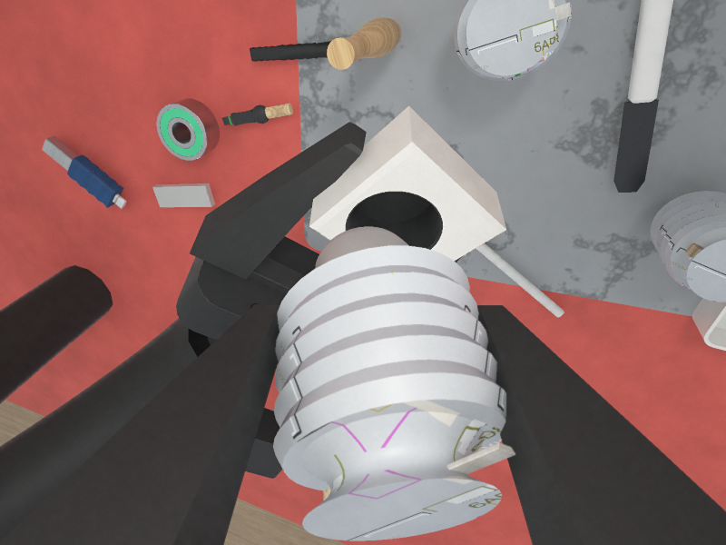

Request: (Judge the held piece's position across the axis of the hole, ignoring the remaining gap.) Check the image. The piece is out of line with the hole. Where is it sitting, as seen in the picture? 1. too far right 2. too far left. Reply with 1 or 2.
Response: 2

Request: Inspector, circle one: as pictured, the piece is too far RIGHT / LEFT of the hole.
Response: Left

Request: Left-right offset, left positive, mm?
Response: 10.3 mm

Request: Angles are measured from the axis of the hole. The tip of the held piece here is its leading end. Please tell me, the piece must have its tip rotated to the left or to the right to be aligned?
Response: To the right.

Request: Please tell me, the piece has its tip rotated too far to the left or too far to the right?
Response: Too far to the left.

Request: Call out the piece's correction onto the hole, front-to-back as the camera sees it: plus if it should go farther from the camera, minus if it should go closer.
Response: +10.0 mm

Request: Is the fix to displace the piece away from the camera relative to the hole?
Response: Yes
